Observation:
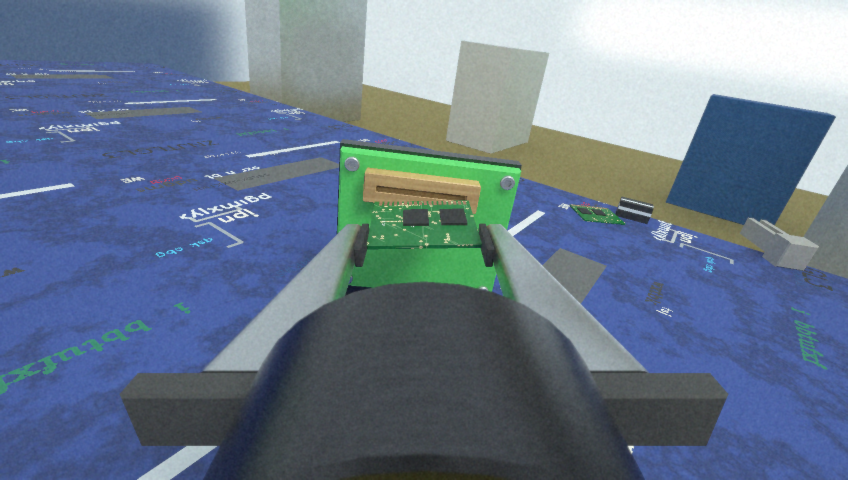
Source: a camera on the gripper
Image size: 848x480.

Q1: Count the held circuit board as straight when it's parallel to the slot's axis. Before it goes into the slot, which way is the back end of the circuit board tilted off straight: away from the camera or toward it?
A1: The back end is tilted 3° away from the camera.
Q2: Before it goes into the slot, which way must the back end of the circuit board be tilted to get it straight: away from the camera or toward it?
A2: The back end must be tilted 3° toward the camera.
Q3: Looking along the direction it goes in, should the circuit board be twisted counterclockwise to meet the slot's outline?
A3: No.
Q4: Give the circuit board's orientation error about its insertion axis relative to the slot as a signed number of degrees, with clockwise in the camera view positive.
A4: -7°
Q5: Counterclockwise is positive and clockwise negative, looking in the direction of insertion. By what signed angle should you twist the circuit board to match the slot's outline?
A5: -7°
